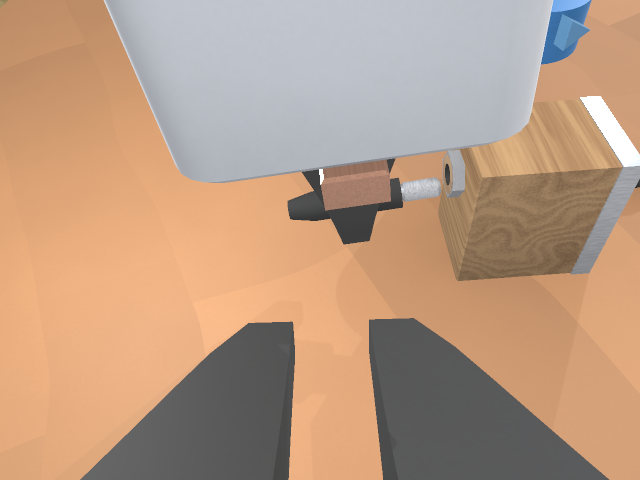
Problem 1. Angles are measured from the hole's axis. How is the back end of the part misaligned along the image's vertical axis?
Tilted down
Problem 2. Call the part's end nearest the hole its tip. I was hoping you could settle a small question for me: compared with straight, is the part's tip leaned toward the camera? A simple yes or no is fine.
Yes
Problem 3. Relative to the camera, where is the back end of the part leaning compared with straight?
Away from the camera
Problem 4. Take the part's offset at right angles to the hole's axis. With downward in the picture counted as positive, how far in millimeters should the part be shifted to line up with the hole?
-3.1 mm
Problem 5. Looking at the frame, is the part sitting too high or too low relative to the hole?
Too low
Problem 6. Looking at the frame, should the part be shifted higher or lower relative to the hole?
Higher
